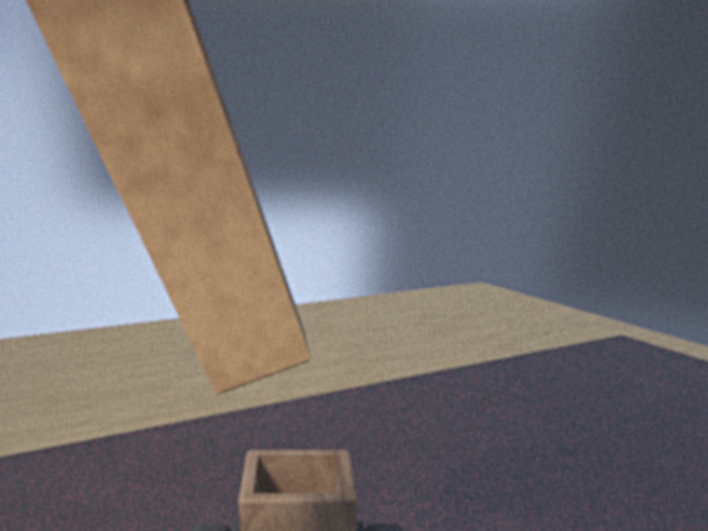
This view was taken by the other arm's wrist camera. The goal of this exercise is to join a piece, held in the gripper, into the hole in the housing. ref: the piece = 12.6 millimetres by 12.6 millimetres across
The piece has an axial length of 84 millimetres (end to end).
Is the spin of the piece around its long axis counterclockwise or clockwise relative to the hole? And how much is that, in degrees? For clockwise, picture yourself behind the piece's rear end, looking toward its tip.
Counterclockwise, 3 deg

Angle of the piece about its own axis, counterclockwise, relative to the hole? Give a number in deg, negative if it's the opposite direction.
+3

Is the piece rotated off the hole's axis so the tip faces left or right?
Right

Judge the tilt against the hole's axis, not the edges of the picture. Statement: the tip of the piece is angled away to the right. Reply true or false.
true

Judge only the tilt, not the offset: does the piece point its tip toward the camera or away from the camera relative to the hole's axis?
Away

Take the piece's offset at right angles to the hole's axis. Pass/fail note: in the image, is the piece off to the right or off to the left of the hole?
Off to the left

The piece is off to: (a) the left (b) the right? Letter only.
a
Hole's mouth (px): (298, 472)
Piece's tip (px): (263, 361)
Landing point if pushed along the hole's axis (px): (268, 477)
